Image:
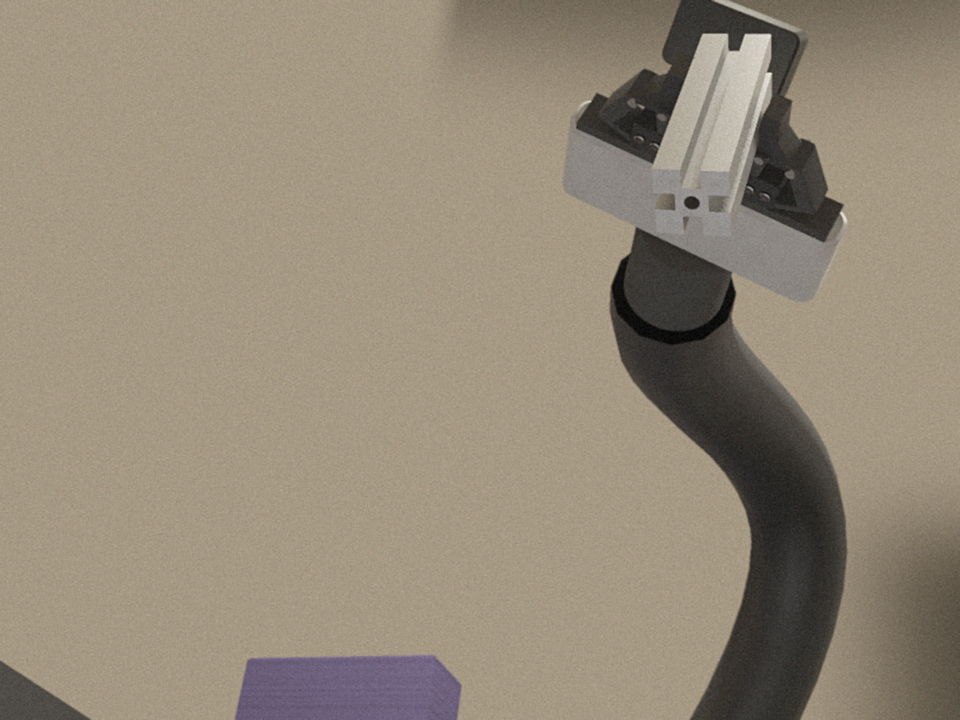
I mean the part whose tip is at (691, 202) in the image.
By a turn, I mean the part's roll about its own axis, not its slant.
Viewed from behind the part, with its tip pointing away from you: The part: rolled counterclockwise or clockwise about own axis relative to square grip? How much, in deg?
Clockwise, 20°

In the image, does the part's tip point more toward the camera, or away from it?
Toward
